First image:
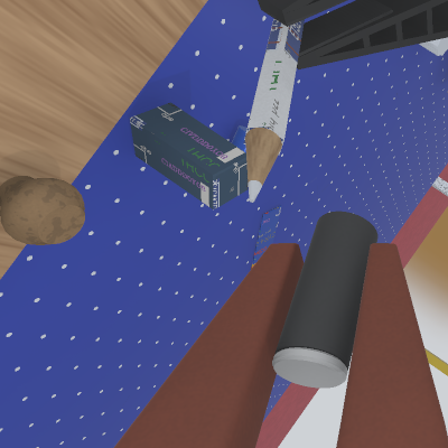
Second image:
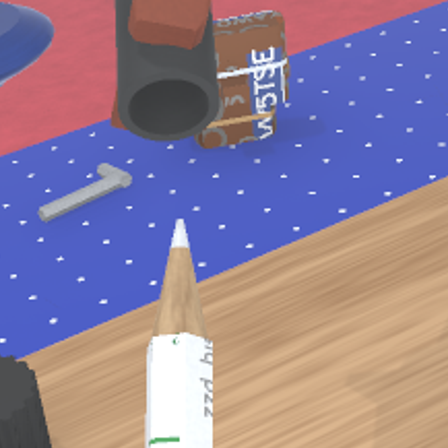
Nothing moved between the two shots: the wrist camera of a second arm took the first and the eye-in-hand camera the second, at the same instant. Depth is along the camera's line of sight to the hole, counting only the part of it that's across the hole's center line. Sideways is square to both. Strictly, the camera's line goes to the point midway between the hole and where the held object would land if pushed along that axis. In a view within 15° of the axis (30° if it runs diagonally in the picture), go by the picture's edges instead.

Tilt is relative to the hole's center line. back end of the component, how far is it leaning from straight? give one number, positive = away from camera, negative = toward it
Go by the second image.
+10°

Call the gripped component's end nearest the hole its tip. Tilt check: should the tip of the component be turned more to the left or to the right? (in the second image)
left

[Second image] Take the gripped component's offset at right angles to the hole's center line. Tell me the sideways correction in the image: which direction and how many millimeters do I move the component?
Left, 0.7 mm

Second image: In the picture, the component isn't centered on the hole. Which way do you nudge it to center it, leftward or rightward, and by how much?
Leftward, 0.7 mm

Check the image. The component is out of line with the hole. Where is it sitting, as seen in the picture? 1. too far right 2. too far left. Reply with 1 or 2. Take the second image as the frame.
1

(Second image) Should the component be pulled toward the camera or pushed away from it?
pulled

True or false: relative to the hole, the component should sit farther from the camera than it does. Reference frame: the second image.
False
